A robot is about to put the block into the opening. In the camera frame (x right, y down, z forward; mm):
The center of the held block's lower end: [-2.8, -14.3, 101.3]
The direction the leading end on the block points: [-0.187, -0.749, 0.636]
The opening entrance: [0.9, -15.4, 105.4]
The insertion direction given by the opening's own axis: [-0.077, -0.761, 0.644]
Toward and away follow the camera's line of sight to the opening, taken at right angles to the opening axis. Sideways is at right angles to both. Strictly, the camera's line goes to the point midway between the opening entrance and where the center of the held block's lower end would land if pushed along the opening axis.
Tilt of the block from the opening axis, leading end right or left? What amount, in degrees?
left, 6°
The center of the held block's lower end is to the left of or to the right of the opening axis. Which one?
left
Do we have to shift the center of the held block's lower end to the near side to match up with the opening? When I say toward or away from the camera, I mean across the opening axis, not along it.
no
